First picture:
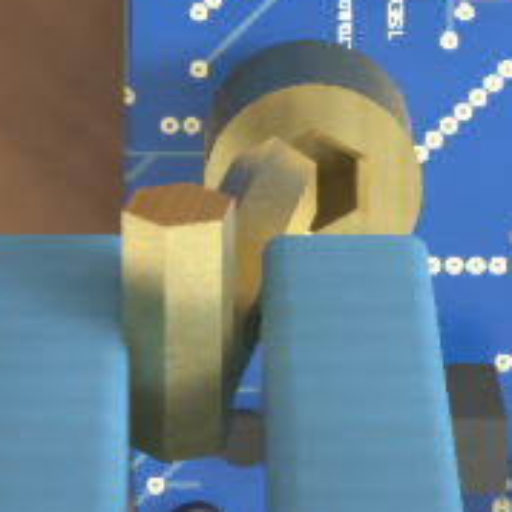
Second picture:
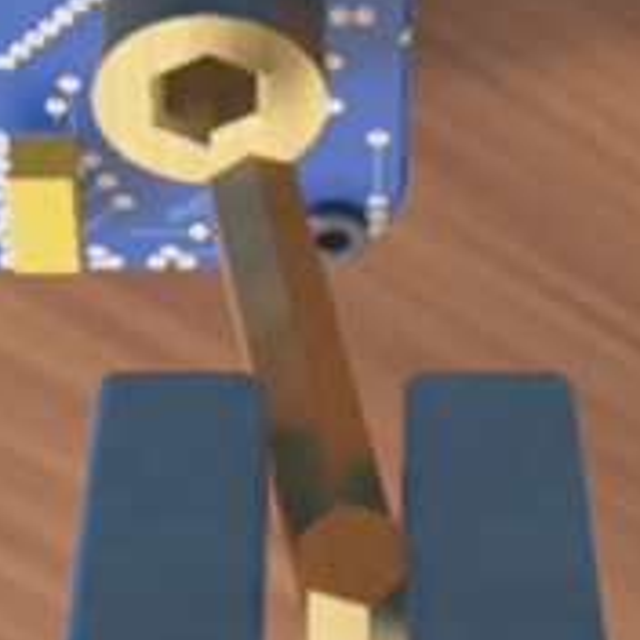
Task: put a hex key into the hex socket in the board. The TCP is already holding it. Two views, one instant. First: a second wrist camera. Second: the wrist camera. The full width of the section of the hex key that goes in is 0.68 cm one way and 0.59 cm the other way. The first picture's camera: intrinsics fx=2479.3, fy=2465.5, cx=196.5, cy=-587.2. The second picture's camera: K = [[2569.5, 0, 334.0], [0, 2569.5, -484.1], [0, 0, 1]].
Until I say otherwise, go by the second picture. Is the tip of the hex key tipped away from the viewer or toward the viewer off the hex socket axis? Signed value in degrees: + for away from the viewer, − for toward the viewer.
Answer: -1

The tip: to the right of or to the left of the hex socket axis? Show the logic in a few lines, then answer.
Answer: Tip at [250, 182], hex socket at [209, 101]
Gap along the axis ≈ 4.8 mm
Pushed straight in, it lands at [252, 129]
Its miss has a component of 43.7 px to the right
Scale that way ≈ 14.64 px/mm
Offset = 43.7 / 14.64 = 3.0 mm
Answer: Right

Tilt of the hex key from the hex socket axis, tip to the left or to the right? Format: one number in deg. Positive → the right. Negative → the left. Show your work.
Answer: Tip at [250, 182]
30 mm back along its center line: [351, 579]
If it were straight, that would be at [235, 583]
The difference has a component of 115.6 px to the right
At about 17.39 px/mm, that's 115.6 / 17.39 = 6.6 mm
Its back end leans asin(6.6 / 30) = 13° that way, so its tip points to the left
Answer: -13

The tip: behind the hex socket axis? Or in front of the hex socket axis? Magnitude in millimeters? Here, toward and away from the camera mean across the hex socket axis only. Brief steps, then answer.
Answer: The second picture: tip at [250, 182], hex socket at [209, 101]
The first picture: tip at [276, 181], hex socket at [313, 188]
Let g be the gap along the axis, d the offset away from the second picture's camera, and s the offset to the right in the second picture
s ≈ 3.0 mm
In the second picture it looks 5.2 mm out along the axis: 0.72 g + 0.69 d - 0.01 s = 5.2
In the first picture it looks -0.8 mm out along the axis: 0.4 g - 0.9 d - 0.15 s = -0.8
Solving: g = 4.8 mm, d = 2.5 mm
Answer: Behind, 2.5 mm
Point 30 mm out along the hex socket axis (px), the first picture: [336, 394]
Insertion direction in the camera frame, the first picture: [0.00, -0.11, 0.99]
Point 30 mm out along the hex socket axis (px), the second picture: [188, 482]
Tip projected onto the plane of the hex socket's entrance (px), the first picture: [274, 153]

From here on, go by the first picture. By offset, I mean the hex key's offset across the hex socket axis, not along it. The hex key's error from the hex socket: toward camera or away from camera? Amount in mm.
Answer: Toward camera, 2.9 mm.

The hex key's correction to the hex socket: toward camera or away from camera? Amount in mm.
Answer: Away from camera, 2.9 mm.

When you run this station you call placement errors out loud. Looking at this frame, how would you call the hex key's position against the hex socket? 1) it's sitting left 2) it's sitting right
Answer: 1
